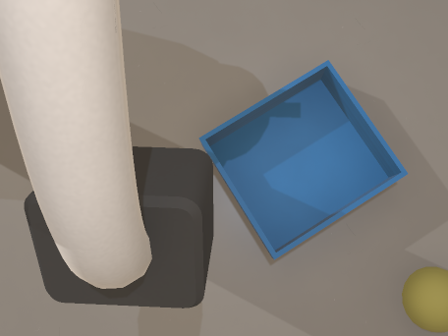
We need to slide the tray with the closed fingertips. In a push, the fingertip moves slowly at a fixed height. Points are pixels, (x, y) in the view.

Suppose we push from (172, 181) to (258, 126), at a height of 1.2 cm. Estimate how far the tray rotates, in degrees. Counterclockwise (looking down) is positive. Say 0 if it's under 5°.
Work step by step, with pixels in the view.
In the view, it goes mostly right.
The center of mass is at (298, 160).
The push's line passes above the center of mass.
Pushing right, above the center of mass, turns it clockwise.
Answer: -27
